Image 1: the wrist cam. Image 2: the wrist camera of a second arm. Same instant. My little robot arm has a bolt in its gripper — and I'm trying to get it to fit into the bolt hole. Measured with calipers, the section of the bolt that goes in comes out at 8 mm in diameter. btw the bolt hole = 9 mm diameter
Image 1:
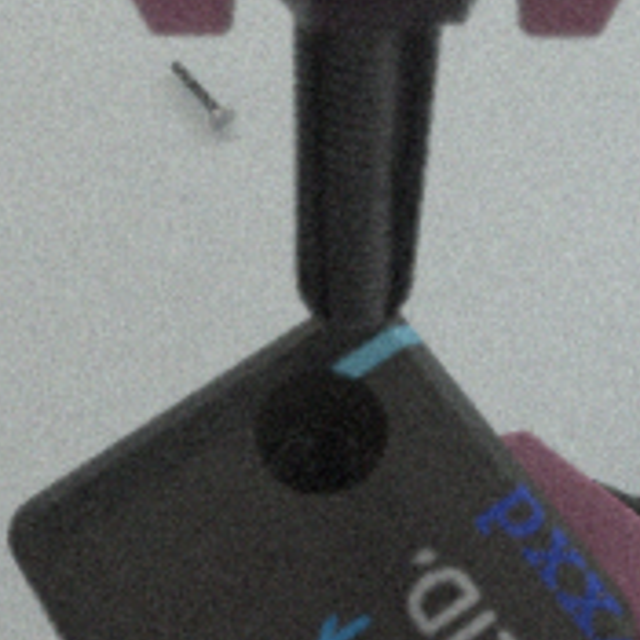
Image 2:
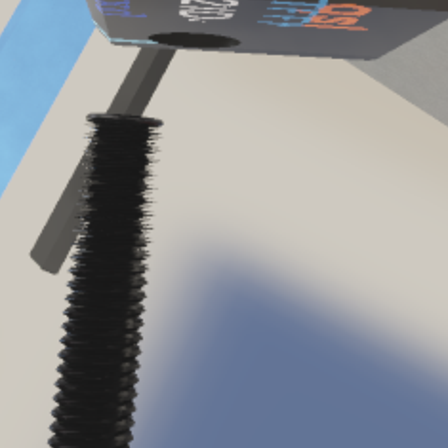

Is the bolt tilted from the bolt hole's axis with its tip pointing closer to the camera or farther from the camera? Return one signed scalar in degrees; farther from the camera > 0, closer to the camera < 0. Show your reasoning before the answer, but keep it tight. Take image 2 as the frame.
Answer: If it were straight, the bolt would be seen about 86° from end-on
It's seen about 86° from end-on
Its rear end leans 86 - 86 = 0°
=> 0
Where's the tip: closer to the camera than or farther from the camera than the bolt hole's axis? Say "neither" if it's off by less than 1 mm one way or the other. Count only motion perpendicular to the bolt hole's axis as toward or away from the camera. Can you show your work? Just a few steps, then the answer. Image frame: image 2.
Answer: Image 2: tip at (125, 117), bolt hole at (194, 40)
Image 1: tip at (353, 279), bolt hole at (321, 431)
Let g be the gap along the axis, d the offset away from image 2's camera, and s the offset to the right in image 2
s ≈ -6.3 mm
In image 2 it looks 8.0 mm out along the axis: 0.99 g + 0.16 d + 0.01 s = 8.0
In image 1 it looks 9.7 mm out along the axis: 0.35 g + 0.79 d - 0.51 s = 9.7
Solving: g = 7.3 mm, d = 5.0 mm
=> farther
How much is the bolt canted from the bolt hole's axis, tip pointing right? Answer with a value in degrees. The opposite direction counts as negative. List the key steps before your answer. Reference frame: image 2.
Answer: Tip at (125, 117)
20 mm back along its center line: (102, 326)
If it were straight, that would be at (110, 326)
The difference has a component of 7.6 px left
At about 10.63 px/mm, that's 7.6 / 10.63 = 0.7 mm
Its rear end leans asin(0.7 / 20) = 2° that way, so its tip points right
=> 2
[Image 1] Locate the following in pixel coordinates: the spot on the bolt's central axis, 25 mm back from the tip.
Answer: (365, 66)
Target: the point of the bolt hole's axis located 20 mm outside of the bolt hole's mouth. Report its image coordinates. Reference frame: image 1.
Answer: (316, 306)
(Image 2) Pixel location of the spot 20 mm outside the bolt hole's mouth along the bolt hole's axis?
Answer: (182, 253)
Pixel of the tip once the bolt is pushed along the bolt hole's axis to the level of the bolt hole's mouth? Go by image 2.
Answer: (130, 44)
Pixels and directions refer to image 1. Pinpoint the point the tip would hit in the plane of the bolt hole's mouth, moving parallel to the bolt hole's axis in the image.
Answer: (353, 325)
